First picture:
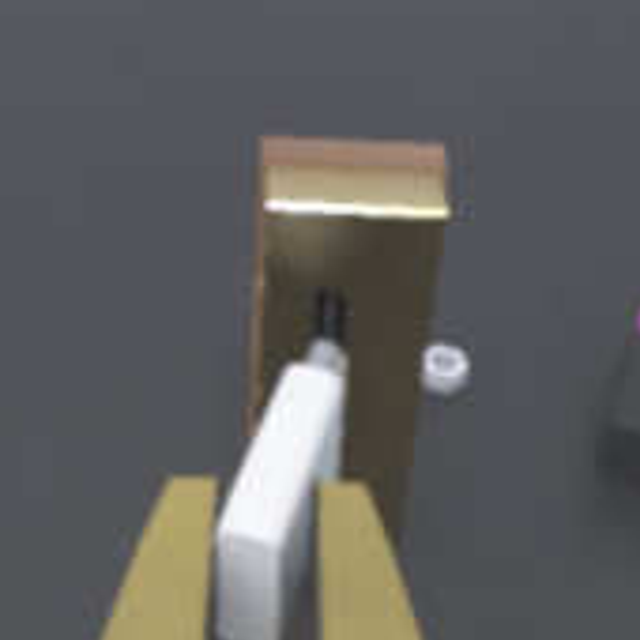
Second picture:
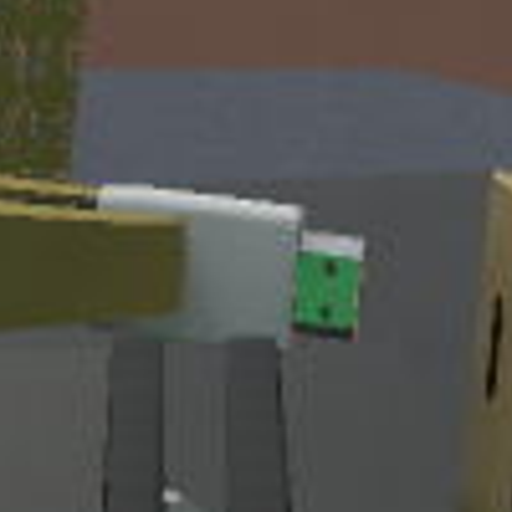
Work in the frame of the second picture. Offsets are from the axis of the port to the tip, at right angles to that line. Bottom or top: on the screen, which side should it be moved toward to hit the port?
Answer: bottom
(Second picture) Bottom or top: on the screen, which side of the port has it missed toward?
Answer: top
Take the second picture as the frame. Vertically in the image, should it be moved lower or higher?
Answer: Lower
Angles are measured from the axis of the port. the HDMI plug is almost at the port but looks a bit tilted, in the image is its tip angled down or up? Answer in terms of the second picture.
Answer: its tip is angled down.
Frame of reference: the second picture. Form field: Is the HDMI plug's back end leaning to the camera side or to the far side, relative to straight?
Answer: The back end leans 16° to the far side.
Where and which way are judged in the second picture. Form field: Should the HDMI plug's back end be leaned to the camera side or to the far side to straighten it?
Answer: The back end should be leaned 16° to the camera side.
